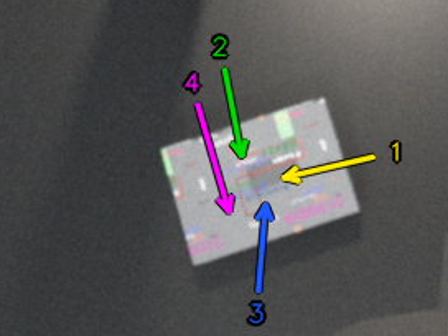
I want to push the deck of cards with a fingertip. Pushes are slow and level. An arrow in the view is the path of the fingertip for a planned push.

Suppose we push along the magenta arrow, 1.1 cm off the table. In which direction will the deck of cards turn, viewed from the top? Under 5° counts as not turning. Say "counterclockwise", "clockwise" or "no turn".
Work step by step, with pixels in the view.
The push goes from [197, 104] to [228, 211].
In the view, it goes mostly down.
The center of mass is at [263, 180].
The push's line passes left of the center of mass.
Pushing down, left of the center of mass, turns it counterclockwise.
Answer: counterclockwise
